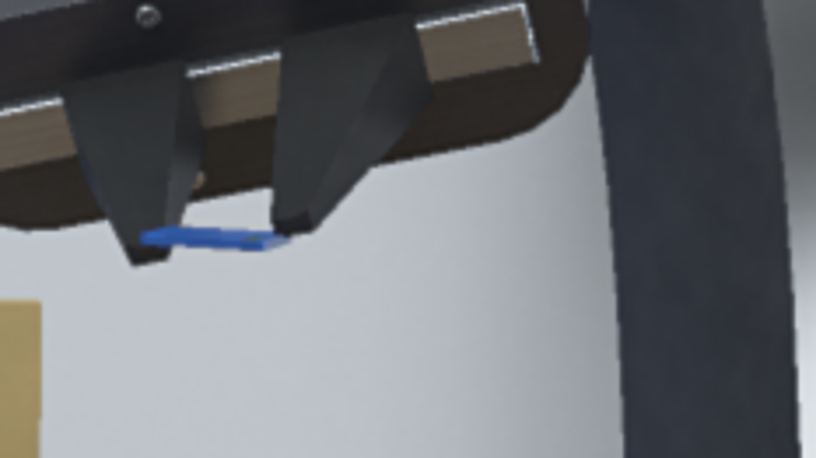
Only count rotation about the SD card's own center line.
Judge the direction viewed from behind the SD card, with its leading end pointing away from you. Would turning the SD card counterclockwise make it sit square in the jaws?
no

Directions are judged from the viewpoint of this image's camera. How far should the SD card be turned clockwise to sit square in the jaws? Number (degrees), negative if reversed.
-14.4

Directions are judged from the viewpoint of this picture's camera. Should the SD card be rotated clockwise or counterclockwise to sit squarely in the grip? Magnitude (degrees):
14.4° counterclockwise

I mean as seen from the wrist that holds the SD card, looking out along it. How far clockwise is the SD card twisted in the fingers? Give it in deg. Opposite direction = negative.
-14.4
